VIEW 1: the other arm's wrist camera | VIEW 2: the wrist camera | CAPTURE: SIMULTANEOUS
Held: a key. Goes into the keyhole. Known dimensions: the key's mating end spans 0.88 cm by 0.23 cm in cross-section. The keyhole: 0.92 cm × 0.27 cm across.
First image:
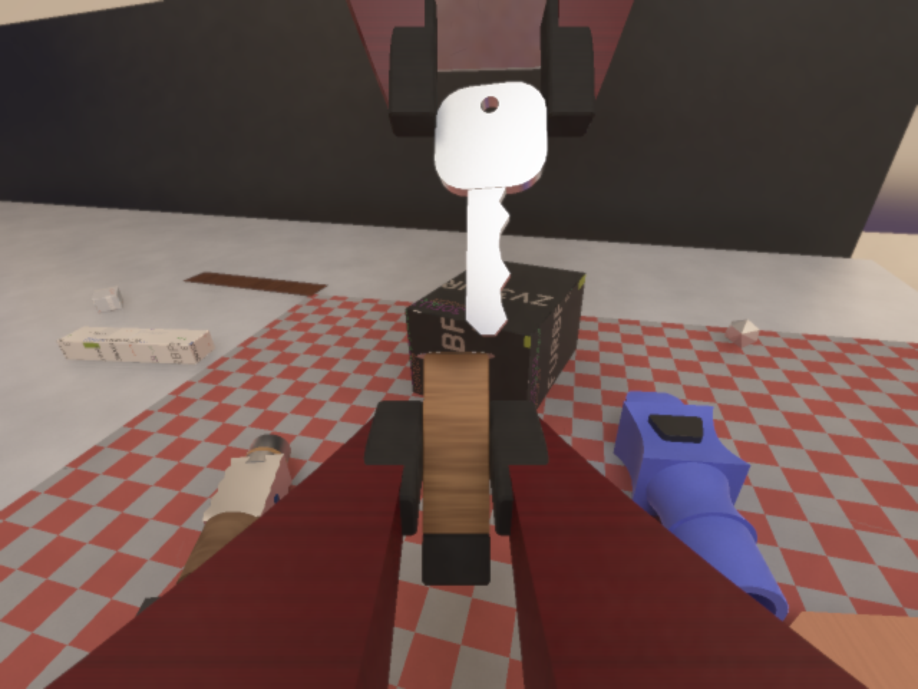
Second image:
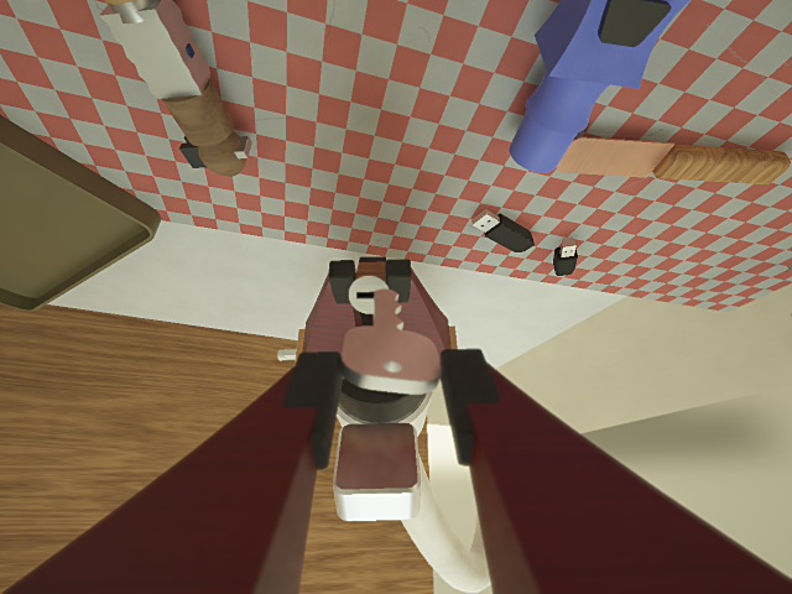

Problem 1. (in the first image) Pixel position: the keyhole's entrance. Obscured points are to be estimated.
(456, 356)
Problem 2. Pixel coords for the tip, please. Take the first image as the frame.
(488, 335)
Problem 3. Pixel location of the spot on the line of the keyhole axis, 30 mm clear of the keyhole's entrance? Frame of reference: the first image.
(456, 208)
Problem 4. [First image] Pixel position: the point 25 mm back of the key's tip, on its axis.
(489, 216)
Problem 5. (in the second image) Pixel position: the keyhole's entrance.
(369, 295)
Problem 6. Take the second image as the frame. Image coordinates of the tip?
(387, 292)
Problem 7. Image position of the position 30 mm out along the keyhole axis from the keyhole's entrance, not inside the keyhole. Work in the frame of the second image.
(364, 334)
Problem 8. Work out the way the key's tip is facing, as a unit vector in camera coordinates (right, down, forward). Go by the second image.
[-0.04, -0.39, 0.92]
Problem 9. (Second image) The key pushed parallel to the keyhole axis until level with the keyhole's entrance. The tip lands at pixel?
(387, 287)
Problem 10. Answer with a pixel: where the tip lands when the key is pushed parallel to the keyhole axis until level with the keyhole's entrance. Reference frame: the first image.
(488, 358)
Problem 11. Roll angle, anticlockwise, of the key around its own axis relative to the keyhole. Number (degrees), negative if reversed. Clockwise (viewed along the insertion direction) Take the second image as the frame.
-10.2
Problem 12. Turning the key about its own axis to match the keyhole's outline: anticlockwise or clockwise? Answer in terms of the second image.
Anticlockwise
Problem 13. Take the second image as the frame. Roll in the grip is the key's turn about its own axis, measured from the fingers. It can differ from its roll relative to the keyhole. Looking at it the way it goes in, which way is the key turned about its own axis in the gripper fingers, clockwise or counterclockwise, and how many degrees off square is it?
10.2° clockwise
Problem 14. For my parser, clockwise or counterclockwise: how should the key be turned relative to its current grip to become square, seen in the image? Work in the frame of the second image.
counterclockwise
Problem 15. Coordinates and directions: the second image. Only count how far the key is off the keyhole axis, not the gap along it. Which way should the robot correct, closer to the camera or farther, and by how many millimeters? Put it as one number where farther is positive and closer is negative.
+3.3 mm
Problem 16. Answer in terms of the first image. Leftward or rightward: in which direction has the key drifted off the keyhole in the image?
Rightward
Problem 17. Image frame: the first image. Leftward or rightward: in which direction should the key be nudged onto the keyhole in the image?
Leftward
